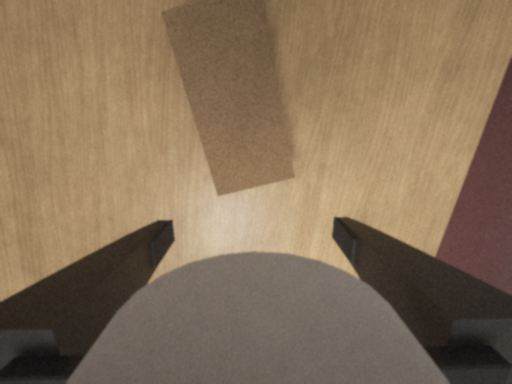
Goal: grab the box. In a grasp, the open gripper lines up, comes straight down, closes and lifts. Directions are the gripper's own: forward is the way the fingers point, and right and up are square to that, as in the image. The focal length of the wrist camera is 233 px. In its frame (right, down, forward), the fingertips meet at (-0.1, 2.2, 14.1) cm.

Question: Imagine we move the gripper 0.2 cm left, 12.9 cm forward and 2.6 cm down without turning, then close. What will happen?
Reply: The fingers miss it, and close on air.

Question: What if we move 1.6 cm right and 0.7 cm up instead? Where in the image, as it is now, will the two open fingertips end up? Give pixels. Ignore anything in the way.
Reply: (199, 218) and (359, 215)

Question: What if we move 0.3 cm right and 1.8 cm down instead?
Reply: (181, 255) and (334, 252)
